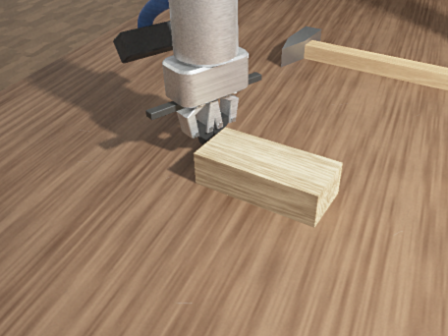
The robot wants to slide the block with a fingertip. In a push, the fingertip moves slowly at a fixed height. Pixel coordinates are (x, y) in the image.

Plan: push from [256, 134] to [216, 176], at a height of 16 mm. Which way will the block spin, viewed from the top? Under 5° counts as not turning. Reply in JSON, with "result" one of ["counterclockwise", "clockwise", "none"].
{"result": "counterclockwise"}
